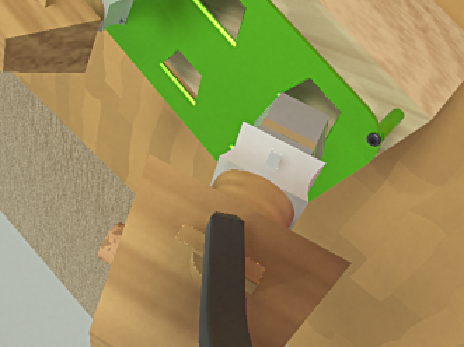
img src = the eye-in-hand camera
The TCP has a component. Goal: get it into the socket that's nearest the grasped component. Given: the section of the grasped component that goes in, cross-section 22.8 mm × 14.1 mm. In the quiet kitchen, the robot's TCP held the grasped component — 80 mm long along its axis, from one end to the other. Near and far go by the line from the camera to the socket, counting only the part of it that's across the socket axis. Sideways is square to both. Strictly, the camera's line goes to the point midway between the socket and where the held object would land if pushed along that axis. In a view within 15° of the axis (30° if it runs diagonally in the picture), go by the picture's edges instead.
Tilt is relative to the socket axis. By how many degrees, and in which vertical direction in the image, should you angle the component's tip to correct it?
16° down

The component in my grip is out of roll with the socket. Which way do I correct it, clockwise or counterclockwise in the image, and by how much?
Clockwise, by 15°.

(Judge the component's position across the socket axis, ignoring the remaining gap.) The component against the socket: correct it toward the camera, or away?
away

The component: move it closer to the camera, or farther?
Farther

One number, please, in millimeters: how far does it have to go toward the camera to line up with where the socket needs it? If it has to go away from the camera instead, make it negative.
-13.3 mm

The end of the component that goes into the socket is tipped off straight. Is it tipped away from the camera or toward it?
away

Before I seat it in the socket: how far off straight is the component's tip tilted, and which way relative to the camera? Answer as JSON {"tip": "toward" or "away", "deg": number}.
{"tip": "away", "deg": 2}
